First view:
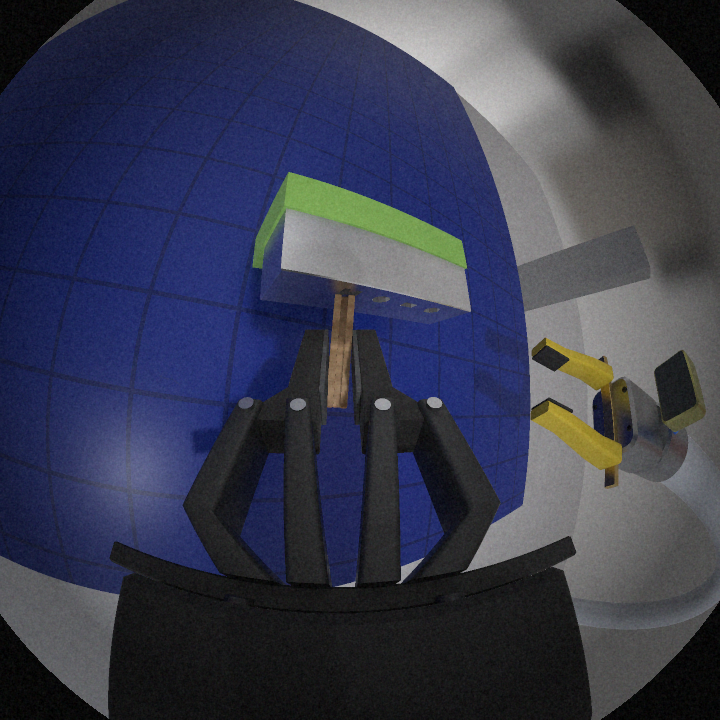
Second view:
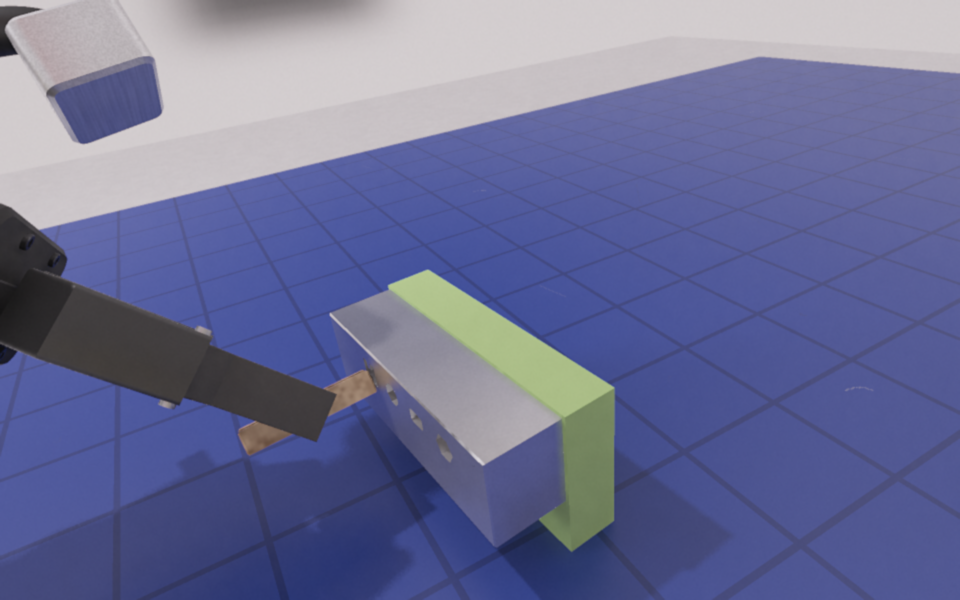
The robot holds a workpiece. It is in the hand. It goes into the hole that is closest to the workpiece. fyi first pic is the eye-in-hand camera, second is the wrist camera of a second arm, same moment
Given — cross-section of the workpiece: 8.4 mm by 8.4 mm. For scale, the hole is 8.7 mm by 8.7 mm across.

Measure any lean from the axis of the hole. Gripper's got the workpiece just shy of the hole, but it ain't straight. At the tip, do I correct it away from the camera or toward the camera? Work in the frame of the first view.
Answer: Away
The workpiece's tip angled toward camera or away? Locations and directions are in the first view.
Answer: toward
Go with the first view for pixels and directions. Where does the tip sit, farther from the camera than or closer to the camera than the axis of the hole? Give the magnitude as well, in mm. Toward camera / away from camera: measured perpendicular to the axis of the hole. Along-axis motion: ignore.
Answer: 2.8 mm farther
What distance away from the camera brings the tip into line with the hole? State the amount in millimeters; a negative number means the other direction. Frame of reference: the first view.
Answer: -2.8
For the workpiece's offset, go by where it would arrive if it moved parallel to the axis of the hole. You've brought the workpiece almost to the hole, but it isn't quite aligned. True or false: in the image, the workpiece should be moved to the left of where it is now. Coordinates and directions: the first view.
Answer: False
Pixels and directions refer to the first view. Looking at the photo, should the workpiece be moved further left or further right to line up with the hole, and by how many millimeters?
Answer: Further right, 1.7 mm
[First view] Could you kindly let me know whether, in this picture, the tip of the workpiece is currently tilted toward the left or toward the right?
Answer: The tip is tilted toward the right.
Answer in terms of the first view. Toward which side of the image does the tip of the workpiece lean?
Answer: Right
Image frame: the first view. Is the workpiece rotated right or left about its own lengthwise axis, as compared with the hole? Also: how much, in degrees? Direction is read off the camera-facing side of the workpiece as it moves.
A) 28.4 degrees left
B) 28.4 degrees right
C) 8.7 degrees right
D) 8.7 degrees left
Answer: A
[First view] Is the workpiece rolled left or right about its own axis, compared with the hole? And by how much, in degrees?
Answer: 28.4 degrees left
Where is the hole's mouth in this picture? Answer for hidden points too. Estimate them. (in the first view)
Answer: (349, 293)
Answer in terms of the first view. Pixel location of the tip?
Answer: (345, 297)
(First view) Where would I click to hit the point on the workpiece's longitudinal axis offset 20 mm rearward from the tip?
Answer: (341, 342)
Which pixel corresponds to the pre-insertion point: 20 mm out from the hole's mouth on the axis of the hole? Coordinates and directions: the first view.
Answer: (350, 339)
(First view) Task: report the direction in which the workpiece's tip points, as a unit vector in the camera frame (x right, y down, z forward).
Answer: [0.07, -0.99, 0.11]
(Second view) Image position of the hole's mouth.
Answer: (370, 372)
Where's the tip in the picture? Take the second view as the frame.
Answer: (370, 380)
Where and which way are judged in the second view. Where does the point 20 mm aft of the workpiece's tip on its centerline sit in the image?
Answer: (318, 405)
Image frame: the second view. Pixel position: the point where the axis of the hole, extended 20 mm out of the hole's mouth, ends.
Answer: (318, 396)
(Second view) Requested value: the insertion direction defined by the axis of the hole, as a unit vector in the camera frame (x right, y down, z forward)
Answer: [0.82, -0.36, 0.45]
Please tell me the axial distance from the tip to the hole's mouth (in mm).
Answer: 0.6
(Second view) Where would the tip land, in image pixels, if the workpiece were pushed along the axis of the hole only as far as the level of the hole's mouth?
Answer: (372, 379)
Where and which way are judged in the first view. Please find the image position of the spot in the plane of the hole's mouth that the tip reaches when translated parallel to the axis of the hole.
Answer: (345, 295)
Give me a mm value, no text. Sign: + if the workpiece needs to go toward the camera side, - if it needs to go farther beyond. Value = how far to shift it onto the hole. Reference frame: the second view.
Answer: 2.0
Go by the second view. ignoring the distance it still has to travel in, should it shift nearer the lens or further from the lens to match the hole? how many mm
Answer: nearer the lens, 2.0 mm
